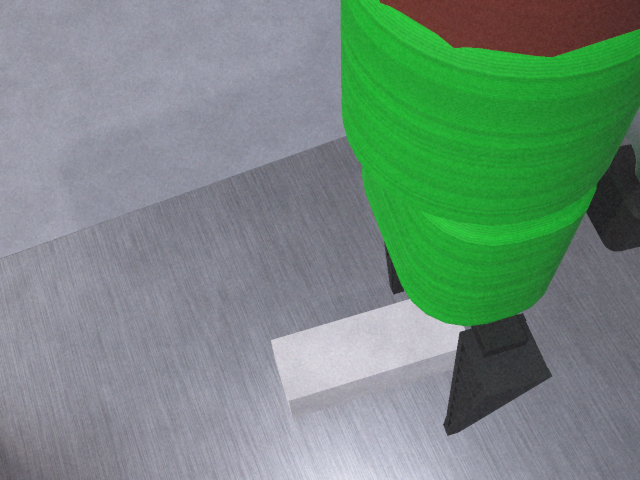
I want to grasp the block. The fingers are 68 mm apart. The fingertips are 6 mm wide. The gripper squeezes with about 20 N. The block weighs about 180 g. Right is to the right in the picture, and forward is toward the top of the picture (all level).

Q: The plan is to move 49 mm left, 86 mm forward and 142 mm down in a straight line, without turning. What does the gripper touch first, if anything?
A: The block
